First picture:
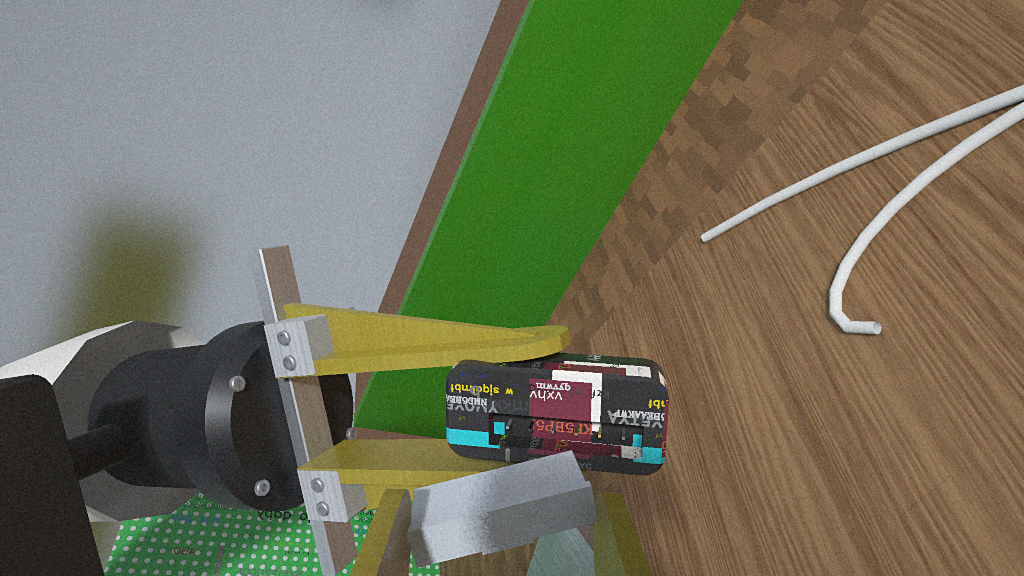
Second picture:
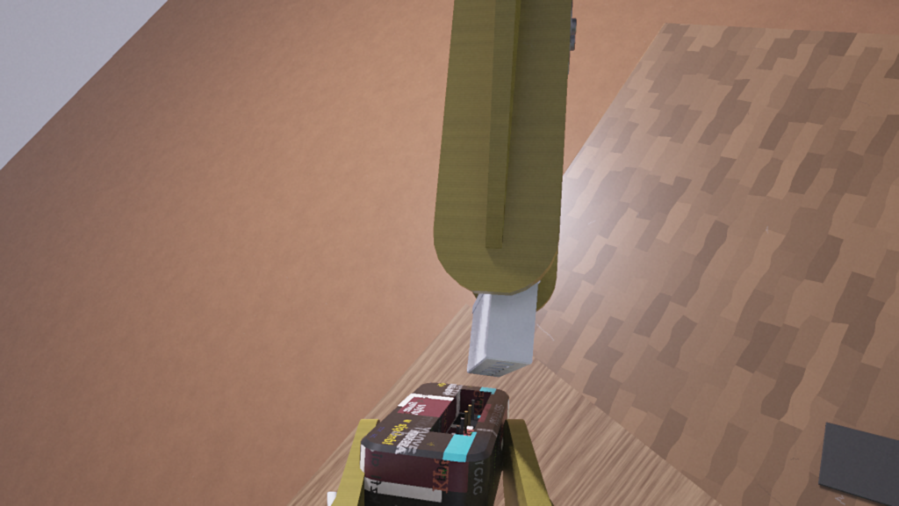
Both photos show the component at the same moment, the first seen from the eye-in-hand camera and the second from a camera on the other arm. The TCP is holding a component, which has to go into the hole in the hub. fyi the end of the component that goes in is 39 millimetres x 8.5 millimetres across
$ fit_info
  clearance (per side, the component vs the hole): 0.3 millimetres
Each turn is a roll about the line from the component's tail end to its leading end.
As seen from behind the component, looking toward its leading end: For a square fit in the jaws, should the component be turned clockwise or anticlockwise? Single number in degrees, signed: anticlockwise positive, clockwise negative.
-13

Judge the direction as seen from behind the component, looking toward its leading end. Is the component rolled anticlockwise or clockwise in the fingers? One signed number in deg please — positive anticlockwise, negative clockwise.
13
